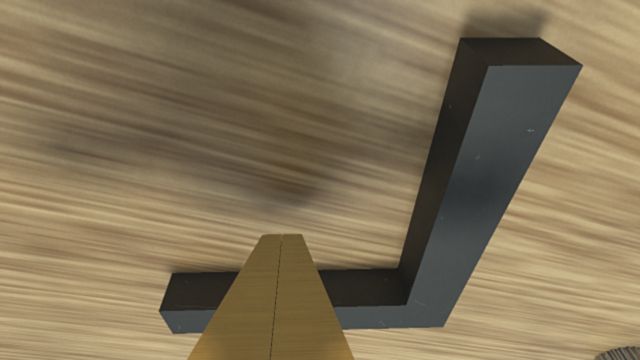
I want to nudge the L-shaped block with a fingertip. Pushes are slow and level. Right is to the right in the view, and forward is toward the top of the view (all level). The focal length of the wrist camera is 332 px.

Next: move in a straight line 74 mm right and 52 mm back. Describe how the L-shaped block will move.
It slides along with almost no turn.
